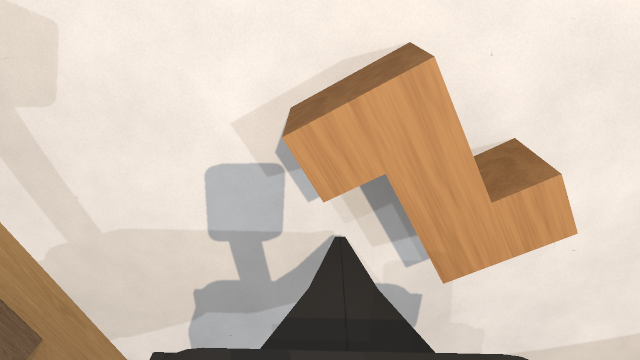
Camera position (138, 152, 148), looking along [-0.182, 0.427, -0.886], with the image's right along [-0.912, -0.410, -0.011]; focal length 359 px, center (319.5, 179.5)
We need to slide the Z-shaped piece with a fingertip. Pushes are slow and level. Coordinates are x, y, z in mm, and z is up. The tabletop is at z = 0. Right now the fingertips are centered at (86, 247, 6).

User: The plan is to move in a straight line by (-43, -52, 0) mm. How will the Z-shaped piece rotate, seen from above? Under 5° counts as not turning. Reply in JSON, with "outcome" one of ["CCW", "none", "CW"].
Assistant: {"outcome": "CCW"}
